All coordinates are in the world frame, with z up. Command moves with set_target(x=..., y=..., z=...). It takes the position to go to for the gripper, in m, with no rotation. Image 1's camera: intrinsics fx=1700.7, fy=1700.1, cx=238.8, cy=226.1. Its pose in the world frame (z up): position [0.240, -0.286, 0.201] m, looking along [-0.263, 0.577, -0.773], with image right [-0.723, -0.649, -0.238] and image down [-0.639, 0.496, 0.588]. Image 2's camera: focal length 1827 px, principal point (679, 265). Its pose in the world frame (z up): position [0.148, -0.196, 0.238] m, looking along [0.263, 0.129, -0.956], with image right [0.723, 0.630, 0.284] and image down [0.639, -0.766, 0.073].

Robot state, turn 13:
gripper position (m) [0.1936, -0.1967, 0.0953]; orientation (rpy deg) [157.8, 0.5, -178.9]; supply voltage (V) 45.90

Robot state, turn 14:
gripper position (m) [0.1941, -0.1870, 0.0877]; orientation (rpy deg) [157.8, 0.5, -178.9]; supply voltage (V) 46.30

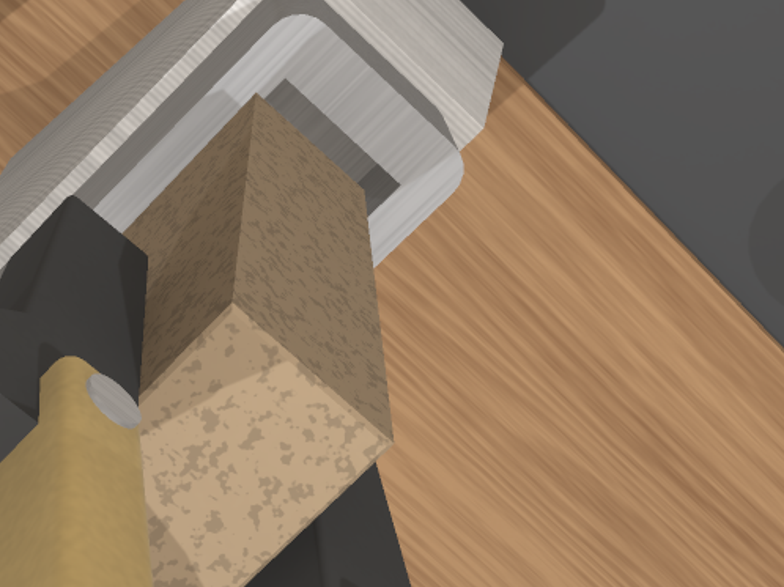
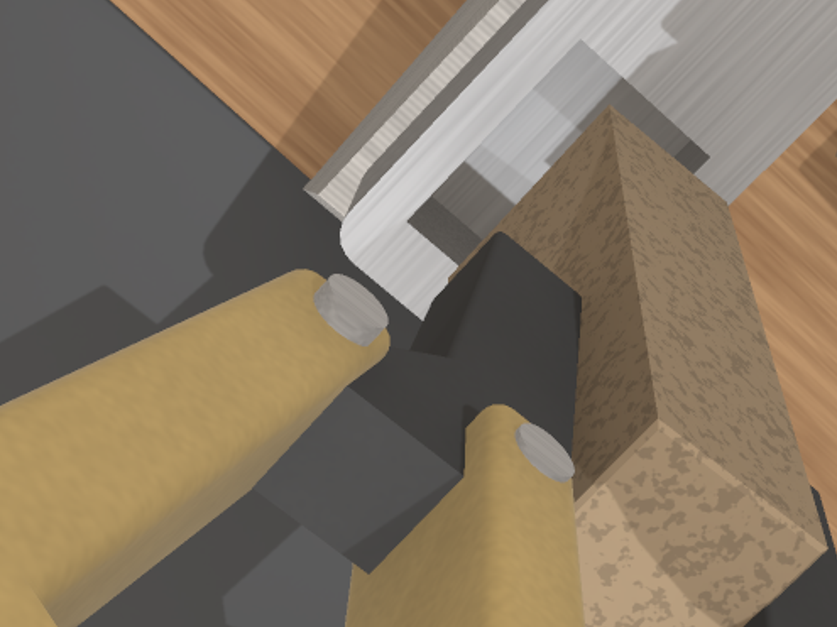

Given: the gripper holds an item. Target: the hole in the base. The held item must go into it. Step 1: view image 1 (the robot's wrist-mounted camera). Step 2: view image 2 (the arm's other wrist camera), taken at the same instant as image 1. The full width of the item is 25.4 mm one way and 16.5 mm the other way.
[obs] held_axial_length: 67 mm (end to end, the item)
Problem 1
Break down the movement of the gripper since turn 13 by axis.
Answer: [0.0005, 0.0097, -0.0076]
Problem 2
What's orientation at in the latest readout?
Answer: [157.8, 0.5, -178.9]
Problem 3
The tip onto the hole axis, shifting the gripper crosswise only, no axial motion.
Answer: set_target(x=0.1899, y=-0.1874, z=0.0875)
